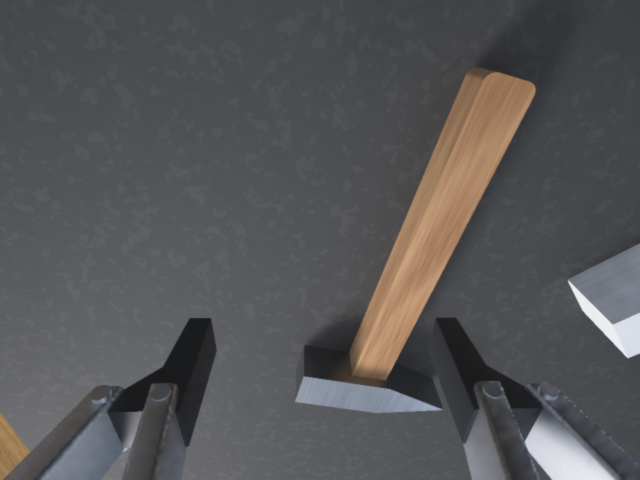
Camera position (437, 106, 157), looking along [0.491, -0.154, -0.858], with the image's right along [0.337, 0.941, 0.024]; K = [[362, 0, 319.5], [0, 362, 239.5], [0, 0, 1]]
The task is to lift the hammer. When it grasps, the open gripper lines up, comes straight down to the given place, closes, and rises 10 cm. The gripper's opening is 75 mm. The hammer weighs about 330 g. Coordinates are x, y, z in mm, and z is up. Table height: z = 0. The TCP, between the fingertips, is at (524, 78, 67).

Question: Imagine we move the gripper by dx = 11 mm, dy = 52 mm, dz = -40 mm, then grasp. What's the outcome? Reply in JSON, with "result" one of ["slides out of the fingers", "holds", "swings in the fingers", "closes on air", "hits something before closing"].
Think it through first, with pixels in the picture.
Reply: Open fingertips: (355, 251) and (526, 252)
Their height above the table: 26 mm
Way in: clear.
Between the pads: nothing. They close 9 mm short of it.
Answer: {"result": "closes on air"}

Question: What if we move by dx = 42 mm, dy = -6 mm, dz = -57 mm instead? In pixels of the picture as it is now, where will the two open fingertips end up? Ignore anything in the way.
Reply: (266, 311) and (405, 311)

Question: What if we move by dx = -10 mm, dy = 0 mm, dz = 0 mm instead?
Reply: (199, 314) and (426, 314)
